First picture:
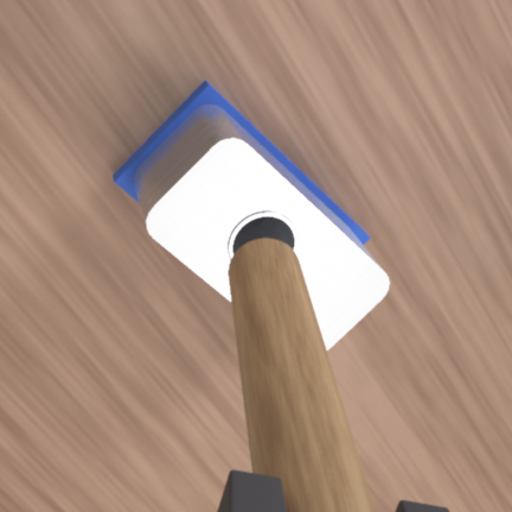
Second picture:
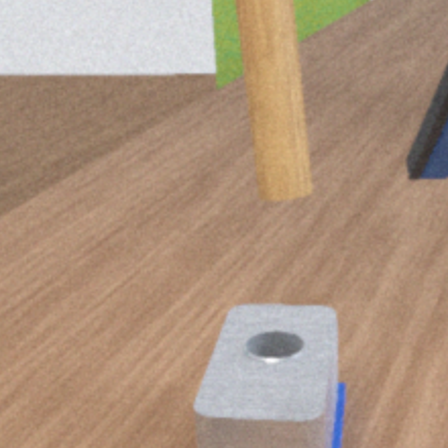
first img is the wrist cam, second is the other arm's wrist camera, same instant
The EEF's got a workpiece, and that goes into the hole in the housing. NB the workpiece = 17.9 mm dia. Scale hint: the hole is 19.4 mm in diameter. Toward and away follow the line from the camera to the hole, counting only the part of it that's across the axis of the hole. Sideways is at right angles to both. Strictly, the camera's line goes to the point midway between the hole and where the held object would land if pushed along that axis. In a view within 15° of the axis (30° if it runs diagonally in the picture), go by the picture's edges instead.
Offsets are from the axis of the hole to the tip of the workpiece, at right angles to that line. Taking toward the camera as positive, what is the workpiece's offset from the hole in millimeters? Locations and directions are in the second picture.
-19.3 mm
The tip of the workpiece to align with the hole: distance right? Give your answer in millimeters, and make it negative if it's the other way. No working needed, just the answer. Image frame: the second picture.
-5.5
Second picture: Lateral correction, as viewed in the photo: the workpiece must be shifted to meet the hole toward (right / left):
Left
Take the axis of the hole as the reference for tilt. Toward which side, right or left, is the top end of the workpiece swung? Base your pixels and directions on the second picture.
left
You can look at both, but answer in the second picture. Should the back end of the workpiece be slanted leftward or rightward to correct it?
It should be slanted rightward.
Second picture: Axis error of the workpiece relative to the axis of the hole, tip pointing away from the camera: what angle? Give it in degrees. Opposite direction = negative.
-8
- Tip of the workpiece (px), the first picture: (264, 272)
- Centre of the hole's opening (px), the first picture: (263, 245)
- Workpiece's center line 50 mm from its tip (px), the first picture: (290, 391)
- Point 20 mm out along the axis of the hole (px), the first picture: (281, 277)
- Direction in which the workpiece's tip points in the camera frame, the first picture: [-0.04, -0.36, 0.93]
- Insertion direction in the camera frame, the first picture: [-0.19, -0.38, 0.91]
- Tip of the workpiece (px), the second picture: (285, 194)
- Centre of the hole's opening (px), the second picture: (274, 344)
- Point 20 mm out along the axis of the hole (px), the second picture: (272, 289)
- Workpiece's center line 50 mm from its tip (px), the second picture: (268, 39)
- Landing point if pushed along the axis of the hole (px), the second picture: (289, 318)
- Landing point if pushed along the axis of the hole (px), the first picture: (225, 198)
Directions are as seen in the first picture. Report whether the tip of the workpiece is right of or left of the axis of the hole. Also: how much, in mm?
Left, 3.2 mm
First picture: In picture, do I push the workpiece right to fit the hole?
Yes
